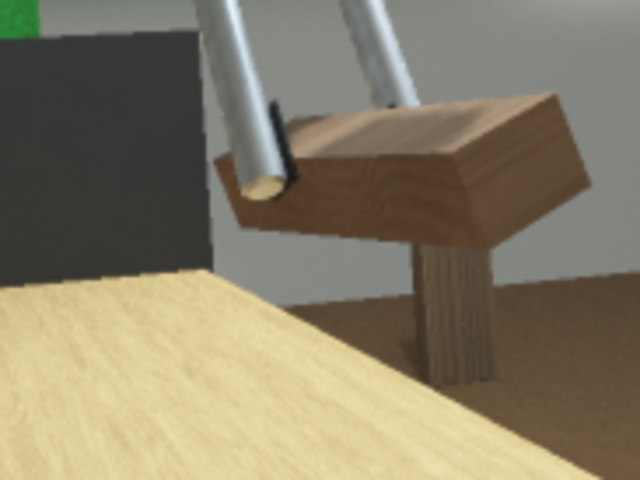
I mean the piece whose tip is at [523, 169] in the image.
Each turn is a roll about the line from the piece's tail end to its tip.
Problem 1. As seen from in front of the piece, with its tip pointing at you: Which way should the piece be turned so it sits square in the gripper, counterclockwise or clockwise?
Clockwise
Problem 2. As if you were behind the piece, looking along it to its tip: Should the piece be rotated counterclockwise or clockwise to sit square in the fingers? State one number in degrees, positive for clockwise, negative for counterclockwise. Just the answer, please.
-25
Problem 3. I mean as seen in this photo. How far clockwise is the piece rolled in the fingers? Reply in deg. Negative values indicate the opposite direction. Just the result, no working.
-25
